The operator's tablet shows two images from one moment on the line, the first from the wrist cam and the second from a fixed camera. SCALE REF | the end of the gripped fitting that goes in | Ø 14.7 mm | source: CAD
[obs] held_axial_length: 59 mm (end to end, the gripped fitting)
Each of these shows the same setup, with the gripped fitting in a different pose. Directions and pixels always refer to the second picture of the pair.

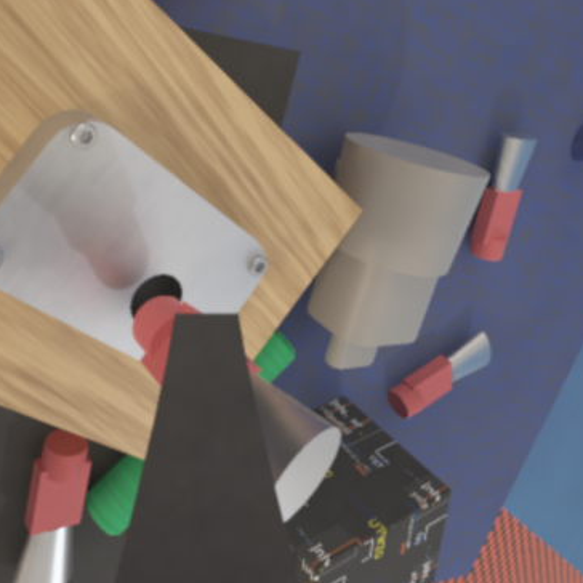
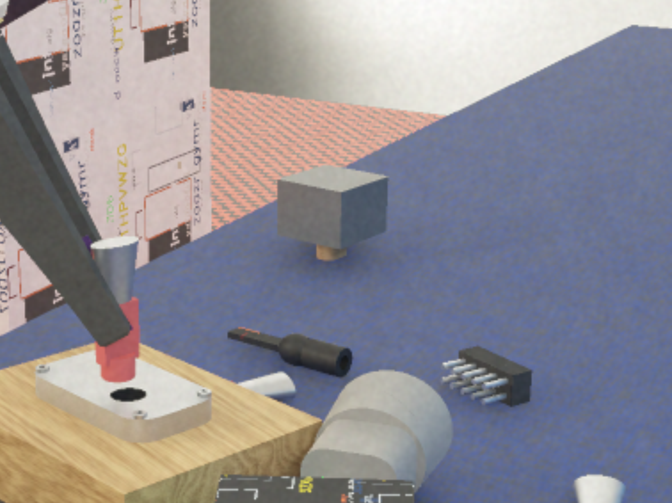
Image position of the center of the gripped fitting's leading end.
[118, 376]

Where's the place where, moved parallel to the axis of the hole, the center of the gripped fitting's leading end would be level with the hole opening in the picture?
[118, 394]

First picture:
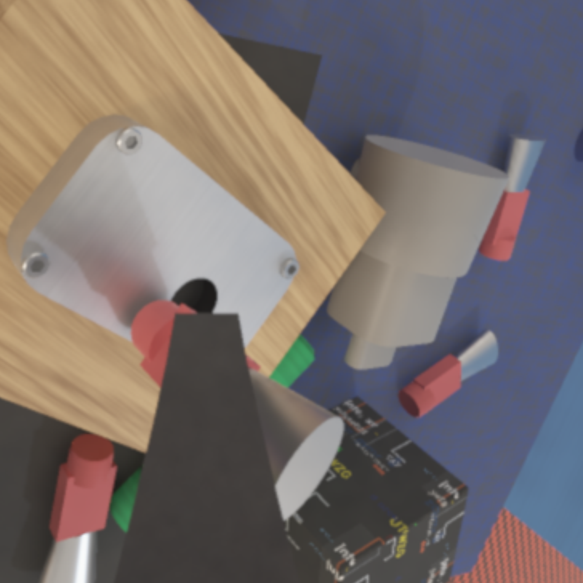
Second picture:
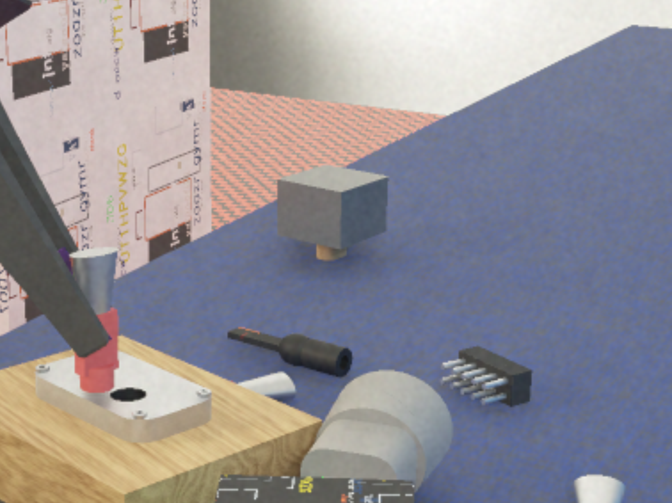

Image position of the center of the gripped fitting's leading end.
[97, 387]

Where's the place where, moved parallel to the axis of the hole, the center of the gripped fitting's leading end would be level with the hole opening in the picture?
[97, 394]

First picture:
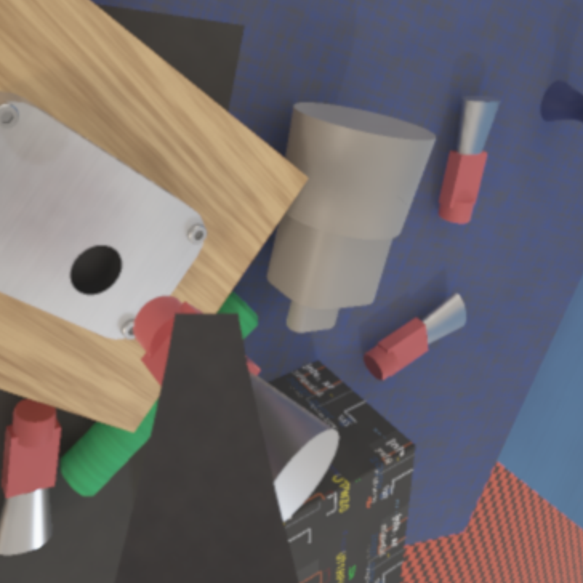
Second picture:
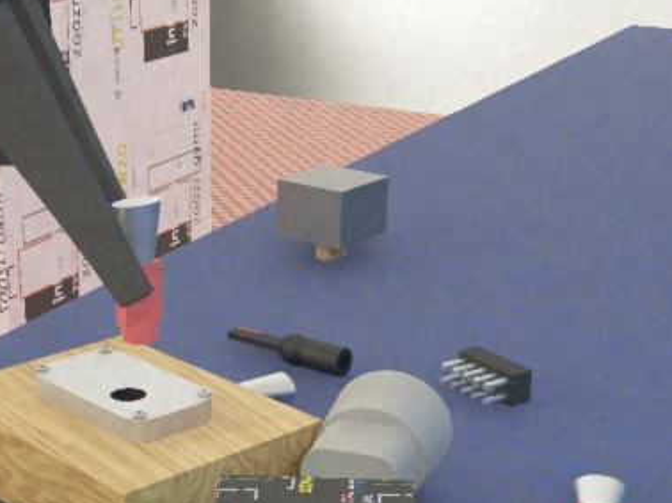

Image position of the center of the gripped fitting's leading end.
[140, 339]

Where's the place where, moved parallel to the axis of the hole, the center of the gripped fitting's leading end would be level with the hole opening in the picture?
[141, 398]

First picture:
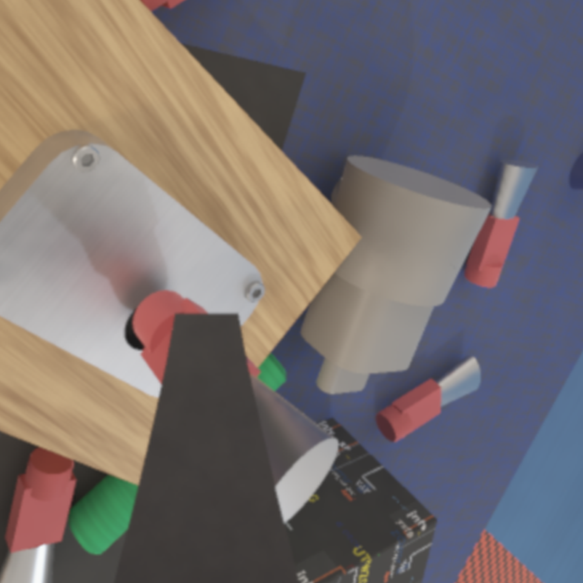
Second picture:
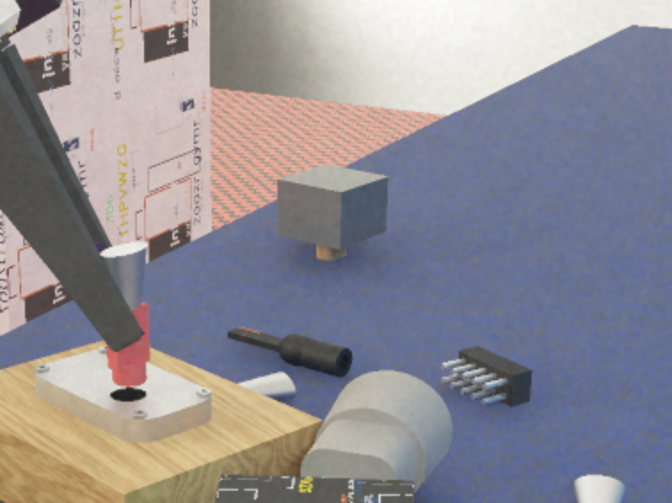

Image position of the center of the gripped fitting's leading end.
[129, 380]

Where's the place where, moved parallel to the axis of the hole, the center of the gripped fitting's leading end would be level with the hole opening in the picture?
[130, 389]

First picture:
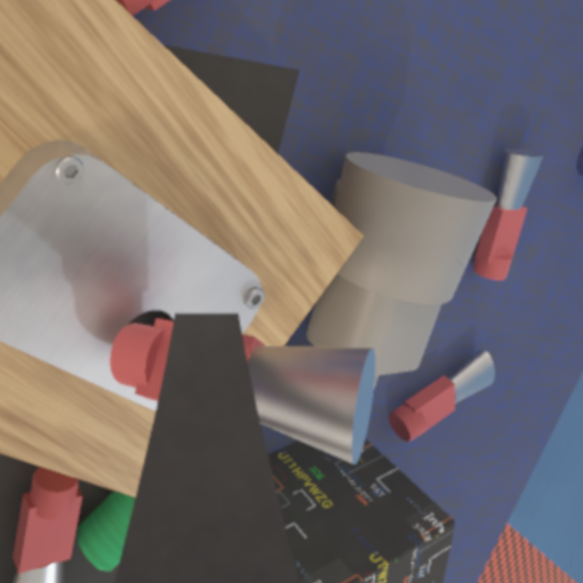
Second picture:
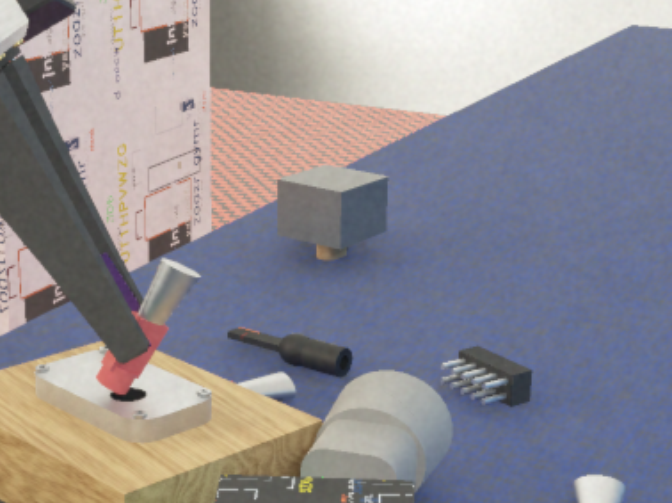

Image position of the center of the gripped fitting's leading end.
[110, 385]

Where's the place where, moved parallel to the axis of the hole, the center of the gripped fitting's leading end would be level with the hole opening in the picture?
[111, 393]

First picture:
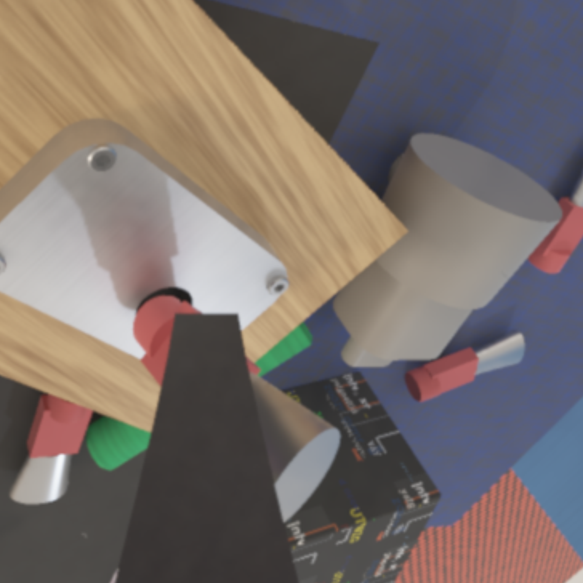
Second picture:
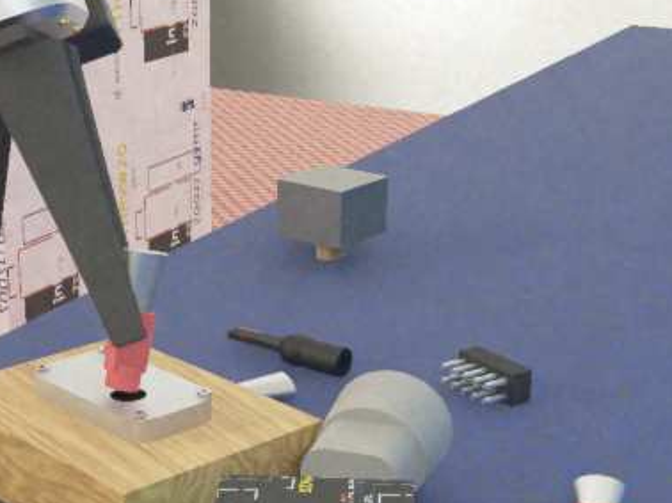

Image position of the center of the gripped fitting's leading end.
[121, 388]

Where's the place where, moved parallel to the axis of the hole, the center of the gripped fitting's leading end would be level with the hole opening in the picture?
[121, 394]
